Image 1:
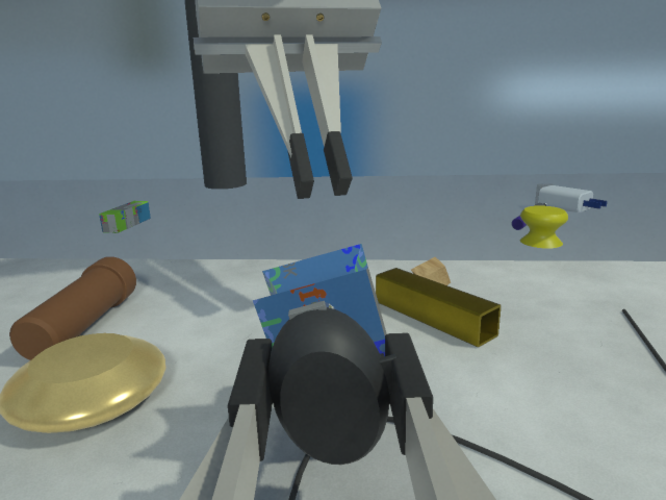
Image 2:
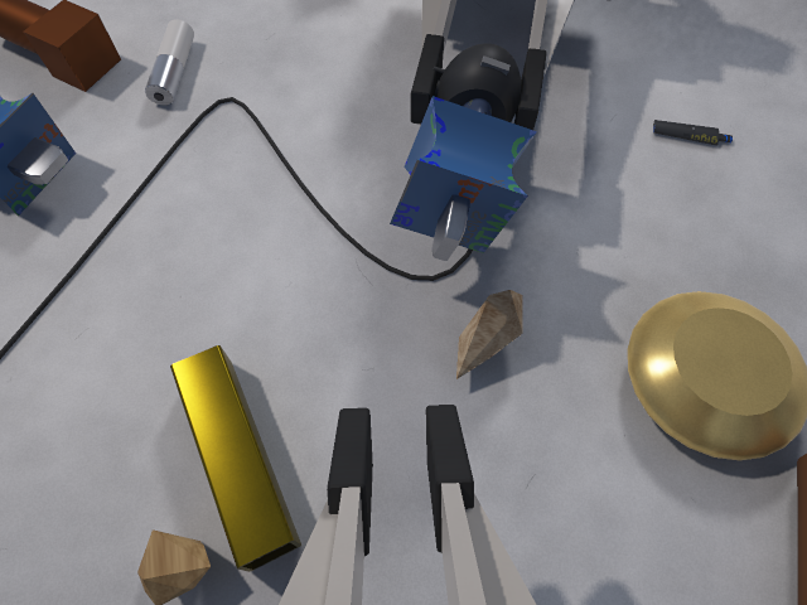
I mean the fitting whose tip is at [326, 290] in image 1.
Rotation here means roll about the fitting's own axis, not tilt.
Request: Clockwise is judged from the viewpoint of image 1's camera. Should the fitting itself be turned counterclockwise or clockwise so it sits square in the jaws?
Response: clockwise
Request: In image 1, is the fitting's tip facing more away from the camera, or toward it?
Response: away
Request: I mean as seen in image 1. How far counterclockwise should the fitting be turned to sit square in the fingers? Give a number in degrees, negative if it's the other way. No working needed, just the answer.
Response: -14.0
